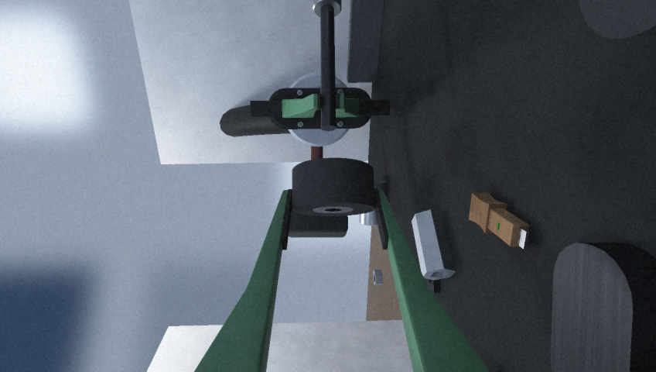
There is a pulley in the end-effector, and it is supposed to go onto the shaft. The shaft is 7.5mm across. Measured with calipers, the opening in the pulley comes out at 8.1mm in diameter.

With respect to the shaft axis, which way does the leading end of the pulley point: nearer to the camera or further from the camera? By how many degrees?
0 deg
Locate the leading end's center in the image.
(332, 169)
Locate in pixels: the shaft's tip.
(328, 128)
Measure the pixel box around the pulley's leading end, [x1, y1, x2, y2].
[292, 157, 373, 179]
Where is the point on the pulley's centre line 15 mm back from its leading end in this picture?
(332, 199)
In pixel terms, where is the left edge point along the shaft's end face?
(321, 128)
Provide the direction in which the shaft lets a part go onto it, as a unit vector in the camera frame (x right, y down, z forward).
[0.00, -0.98, 0.21]
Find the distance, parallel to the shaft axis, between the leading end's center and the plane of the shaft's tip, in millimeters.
21.5 mm
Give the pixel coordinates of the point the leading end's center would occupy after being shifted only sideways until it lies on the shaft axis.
(328, 169)
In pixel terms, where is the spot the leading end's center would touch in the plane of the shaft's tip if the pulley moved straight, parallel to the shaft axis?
(332, 128)
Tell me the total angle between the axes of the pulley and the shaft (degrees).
0 deg
